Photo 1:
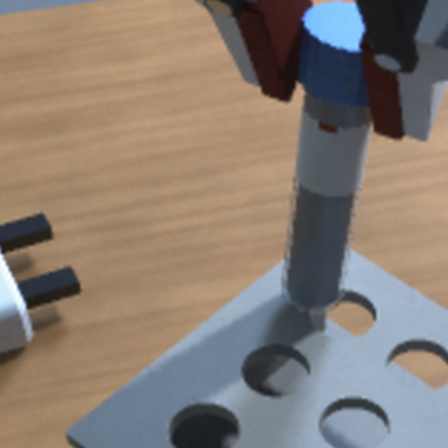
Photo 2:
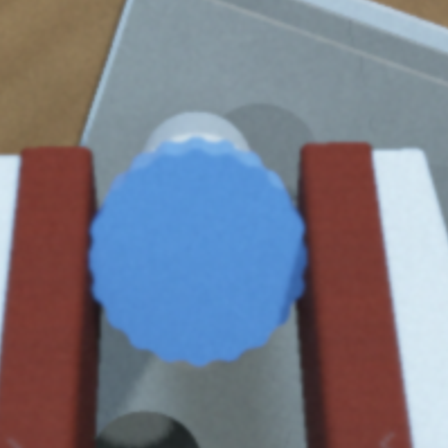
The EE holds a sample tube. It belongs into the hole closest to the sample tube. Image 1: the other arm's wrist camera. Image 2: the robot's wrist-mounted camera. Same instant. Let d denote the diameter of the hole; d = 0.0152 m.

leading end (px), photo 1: [311, 295]
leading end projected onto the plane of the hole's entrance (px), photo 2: [197, 161]
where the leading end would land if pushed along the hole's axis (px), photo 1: [311, 304]
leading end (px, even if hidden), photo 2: [196, 167]
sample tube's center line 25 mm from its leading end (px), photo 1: [325, 196]
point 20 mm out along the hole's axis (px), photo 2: [257, 209]
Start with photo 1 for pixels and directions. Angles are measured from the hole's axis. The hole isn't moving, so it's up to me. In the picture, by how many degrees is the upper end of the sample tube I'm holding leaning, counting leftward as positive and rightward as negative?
-6°
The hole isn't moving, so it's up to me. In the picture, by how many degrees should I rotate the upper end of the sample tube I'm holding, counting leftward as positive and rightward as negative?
6°
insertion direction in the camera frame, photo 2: [0.06, -0.32, 0.95]
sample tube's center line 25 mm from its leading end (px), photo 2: [196, 195]
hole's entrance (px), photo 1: [343, 314]
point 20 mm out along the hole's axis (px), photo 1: [346, 244]
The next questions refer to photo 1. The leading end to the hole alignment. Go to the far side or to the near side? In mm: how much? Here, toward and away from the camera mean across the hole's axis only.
near side, 2.7 mm
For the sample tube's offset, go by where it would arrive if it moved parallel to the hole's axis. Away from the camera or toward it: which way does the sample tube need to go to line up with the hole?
toward
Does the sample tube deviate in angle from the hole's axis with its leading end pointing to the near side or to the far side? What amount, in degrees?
near side, 7°
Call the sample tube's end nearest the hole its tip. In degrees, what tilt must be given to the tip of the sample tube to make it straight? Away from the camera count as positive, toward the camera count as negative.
+7°
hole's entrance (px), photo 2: [259, 162]
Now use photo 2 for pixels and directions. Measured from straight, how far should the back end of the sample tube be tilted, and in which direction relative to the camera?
9°, away from the camera
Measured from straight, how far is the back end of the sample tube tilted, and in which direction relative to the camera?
9°, toward the camera
